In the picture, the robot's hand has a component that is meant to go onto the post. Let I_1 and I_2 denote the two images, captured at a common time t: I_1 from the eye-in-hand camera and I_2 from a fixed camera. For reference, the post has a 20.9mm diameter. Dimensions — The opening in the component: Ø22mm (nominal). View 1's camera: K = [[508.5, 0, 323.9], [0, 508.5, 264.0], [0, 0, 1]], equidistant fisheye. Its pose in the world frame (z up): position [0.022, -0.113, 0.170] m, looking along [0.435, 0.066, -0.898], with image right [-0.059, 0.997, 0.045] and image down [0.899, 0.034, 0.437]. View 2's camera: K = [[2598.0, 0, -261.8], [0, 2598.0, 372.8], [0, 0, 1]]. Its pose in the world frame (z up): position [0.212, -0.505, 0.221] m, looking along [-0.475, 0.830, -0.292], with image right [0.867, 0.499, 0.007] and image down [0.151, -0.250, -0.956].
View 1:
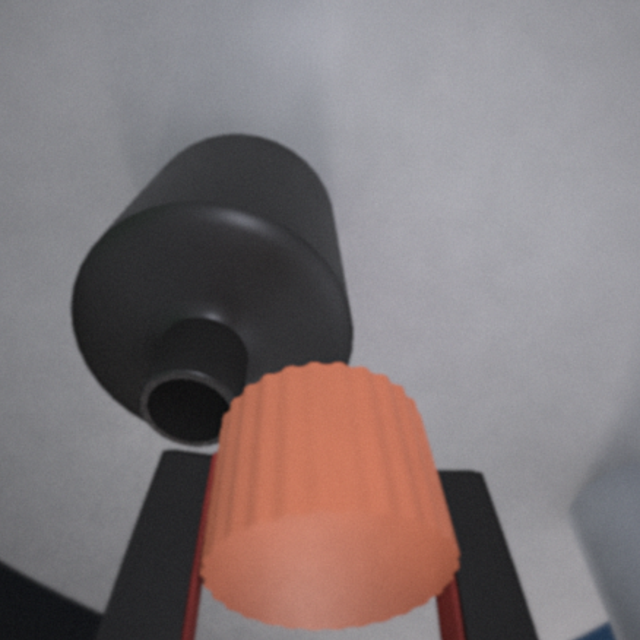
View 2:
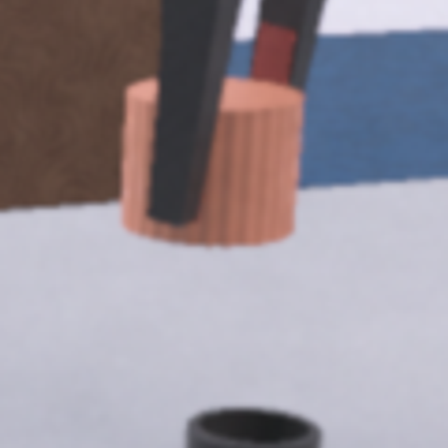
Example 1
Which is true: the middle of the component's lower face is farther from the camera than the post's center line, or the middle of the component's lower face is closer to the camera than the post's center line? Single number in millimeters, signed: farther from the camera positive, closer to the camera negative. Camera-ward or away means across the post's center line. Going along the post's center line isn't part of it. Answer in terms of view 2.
28.9

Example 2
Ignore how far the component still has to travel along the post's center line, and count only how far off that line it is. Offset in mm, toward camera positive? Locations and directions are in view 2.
-28.9 mm

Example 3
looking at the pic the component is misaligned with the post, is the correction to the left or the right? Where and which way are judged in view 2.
to the right

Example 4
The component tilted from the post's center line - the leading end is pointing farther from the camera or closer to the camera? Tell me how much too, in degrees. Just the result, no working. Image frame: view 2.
0°
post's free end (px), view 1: [188, 412]
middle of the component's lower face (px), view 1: [322, 441]
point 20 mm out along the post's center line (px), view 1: [170, 489]
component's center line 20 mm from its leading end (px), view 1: [330, 566]
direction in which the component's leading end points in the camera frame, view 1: [-0.04, -0.44, 0.90]
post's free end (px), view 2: [254, 426]
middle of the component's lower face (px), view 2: [207, 226]
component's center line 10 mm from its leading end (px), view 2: [210, 166]
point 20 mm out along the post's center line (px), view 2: [262, 302]
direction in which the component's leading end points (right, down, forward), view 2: [-0.01, 0.96, 0.29]
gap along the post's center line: 24.4 mm
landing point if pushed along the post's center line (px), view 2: [198, 369]
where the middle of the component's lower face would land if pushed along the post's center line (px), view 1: [316, 342]

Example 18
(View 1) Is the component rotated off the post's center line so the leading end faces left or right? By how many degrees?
0°
